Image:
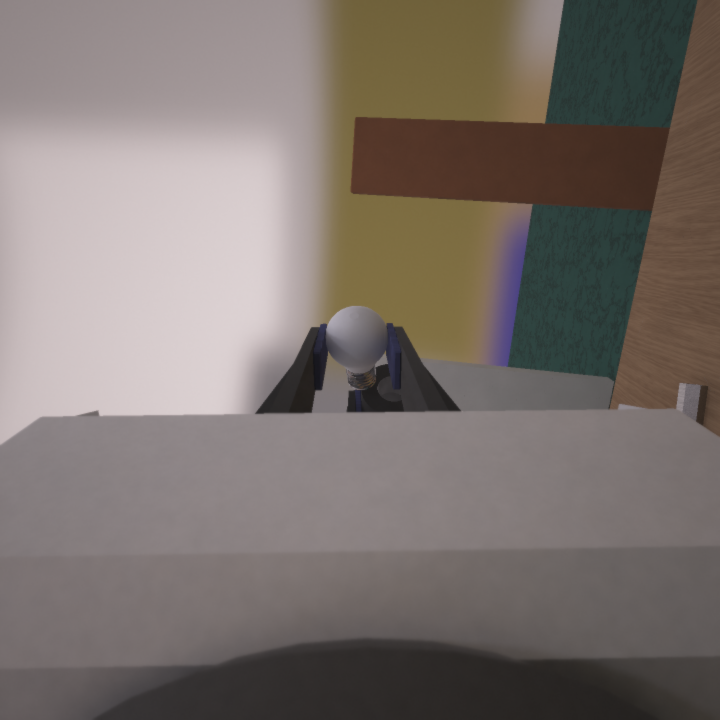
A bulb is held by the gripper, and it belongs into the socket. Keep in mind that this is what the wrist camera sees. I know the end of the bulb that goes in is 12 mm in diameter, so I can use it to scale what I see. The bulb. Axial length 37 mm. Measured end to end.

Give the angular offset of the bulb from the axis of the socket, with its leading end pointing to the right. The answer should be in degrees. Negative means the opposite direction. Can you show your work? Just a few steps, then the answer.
Leading end at [361, 379]
30 mm back along its center line: [355, 330]
If it were straight, that would be at [362, 328]
The difference has a component of 6.1 px to the left
At about 2.79 px/mm, that's 6.1 / 2.79 = 2.2 mm
Its back end leans asin(2.2 / 30) = 4° that way, so its leading end points to the right
Answer: +4

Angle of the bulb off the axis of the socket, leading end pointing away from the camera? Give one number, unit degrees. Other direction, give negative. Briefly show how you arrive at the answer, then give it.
If it were straight, the bulb would be seen about 38° from end-on
It's seen about 36° from end-on
Its back end leans 38 - 36 = 2° nearer to the camera, so its leading end points further from the camera
Answer: +2

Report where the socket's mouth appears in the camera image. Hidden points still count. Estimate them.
[393, 388]

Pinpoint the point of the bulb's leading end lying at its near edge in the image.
[361, 391]

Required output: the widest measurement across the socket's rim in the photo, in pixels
32 px

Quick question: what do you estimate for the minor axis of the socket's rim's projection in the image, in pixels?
25 px

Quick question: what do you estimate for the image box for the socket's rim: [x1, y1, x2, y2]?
[377, 376, 409, 401]

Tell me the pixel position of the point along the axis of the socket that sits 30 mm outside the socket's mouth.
[398, 339]

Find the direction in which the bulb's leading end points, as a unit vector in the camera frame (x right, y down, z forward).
[0.07, 0.62, 0.78]

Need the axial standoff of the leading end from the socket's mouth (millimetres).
5.0 mm

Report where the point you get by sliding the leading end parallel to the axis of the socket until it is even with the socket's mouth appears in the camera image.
[361, 386]
